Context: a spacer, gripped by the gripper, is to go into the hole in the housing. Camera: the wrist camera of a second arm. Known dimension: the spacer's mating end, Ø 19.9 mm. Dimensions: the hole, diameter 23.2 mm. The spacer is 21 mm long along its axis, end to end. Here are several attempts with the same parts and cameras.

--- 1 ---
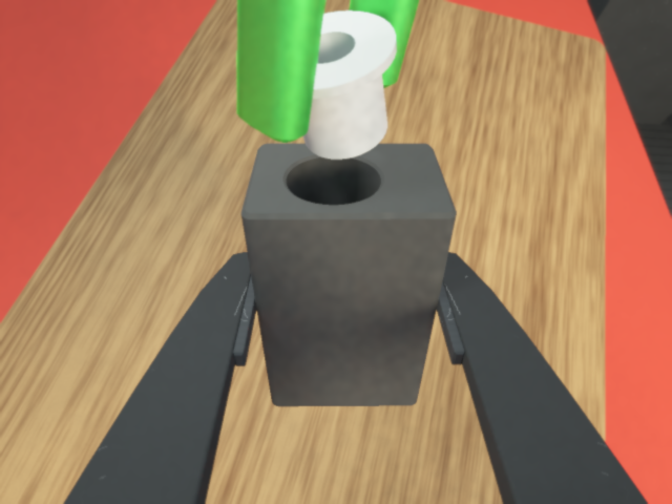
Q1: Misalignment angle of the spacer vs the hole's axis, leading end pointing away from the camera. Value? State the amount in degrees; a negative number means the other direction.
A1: +14

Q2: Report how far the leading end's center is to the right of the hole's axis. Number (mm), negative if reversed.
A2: +2.6

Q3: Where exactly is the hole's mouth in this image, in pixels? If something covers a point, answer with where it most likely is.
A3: (333, 176)

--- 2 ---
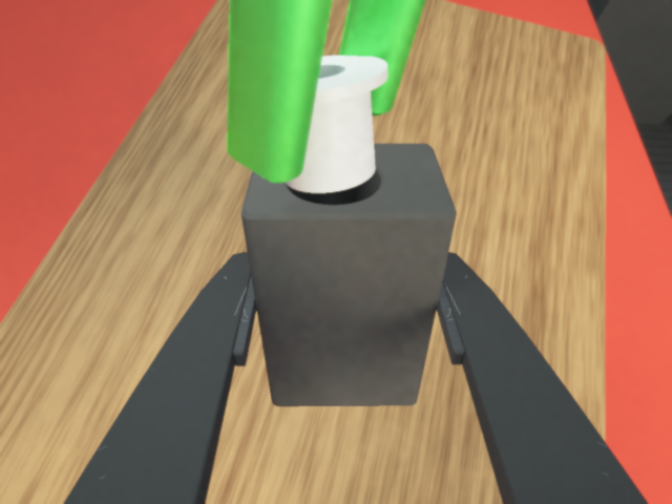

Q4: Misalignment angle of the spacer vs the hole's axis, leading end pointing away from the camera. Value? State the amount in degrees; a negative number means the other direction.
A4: -6

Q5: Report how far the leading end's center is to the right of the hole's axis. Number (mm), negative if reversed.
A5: -1.0

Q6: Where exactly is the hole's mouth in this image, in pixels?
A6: (333, 176)

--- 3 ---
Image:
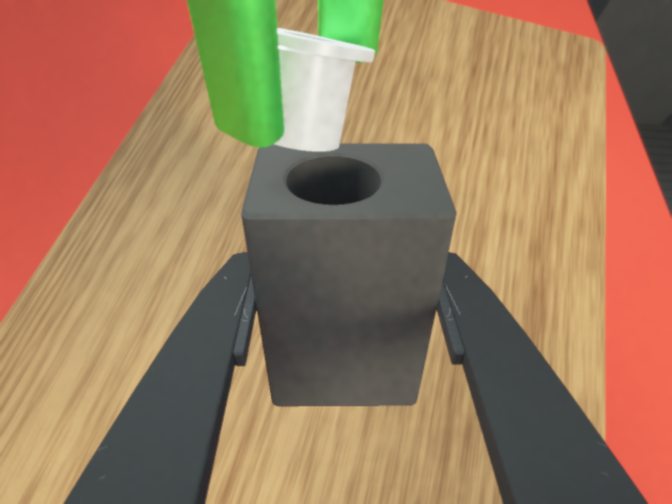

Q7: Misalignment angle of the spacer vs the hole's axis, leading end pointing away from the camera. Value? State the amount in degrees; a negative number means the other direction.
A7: -12

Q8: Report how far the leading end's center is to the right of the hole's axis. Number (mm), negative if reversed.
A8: -8.6

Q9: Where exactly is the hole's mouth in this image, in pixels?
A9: (333, 176)

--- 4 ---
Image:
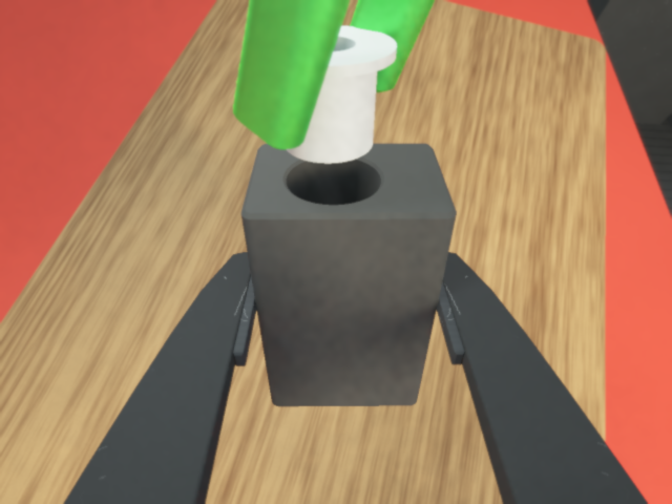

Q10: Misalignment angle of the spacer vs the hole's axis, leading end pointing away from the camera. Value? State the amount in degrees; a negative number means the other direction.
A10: 0

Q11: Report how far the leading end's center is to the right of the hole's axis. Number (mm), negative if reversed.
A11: -1.2

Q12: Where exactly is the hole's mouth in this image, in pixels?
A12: (333, 176)

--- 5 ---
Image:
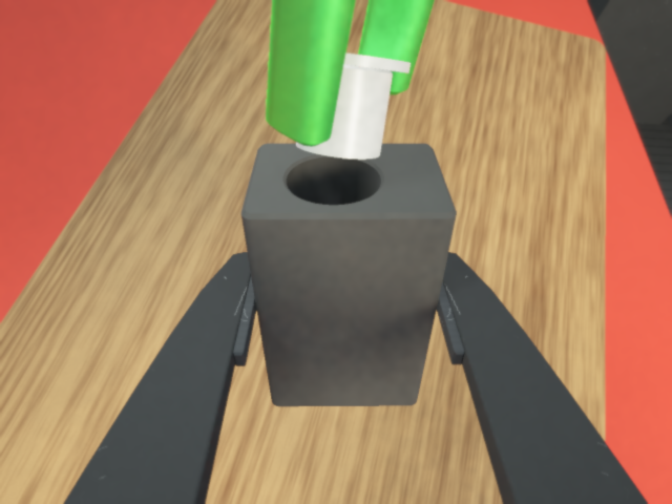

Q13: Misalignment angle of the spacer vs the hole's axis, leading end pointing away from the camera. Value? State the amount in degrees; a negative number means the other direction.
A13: -18

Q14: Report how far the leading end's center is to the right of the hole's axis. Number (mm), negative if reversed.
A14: +1.1

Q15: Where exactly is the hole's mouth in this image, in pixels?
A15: (333, 176)

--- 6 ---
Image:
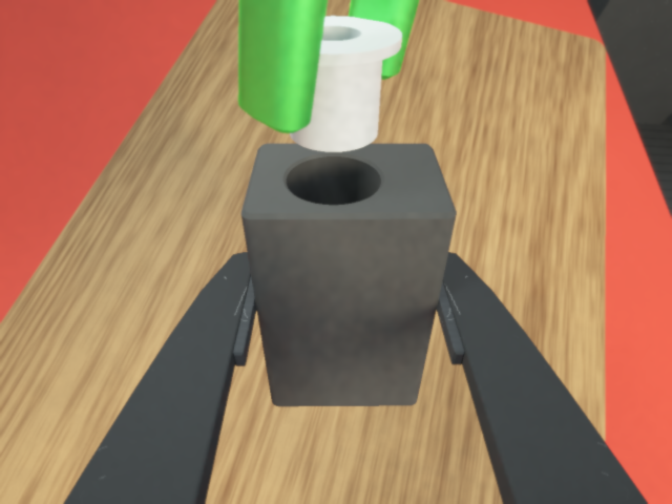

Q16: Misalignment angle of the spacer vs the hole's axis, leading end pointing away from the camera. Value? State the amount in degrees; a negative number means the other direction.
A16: 0

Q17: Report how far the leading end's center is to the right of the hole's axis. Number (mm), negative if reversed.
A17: 0.0

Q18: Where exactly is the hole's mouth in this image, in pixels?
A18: (333, 176)

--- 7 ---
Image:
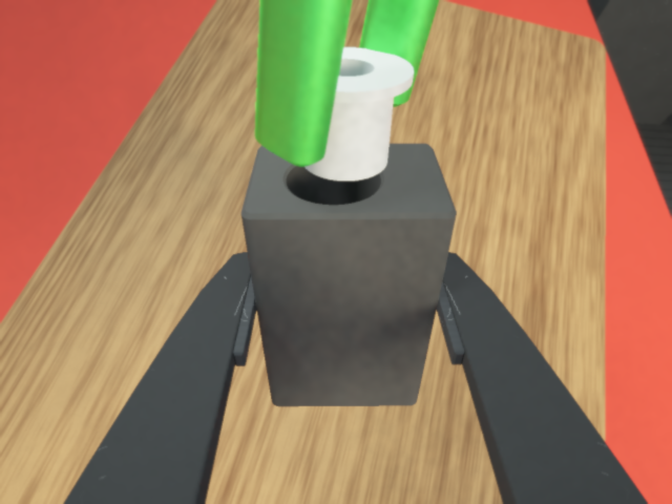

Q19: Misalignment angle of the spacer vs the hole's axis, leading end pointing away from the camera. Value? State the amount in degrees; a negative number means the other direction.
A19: 0

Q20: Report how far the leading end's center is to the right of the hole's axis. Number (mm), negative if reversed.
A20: +2.5

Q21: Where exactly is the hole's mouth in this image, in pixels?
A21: (333, 176)

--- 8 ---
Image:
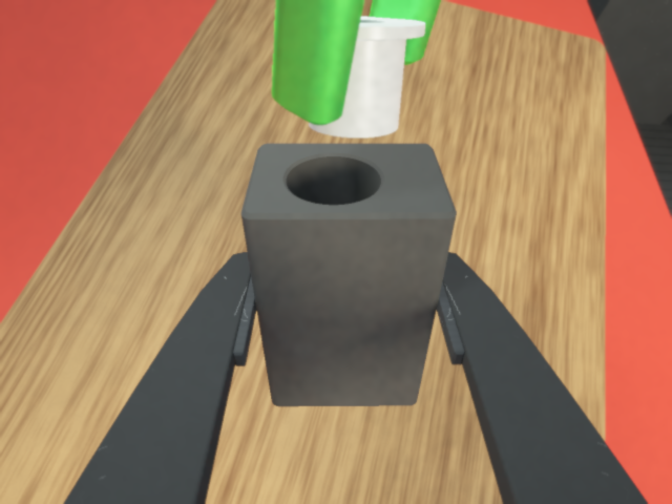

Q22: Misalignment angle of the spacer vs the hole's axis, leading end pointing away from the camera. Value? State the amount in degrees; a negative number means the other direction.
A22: -9

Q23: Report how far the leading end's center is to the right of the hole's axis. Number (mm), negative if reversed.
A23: +4.4

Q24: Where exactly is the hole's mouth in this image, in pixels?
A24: (333, 176)
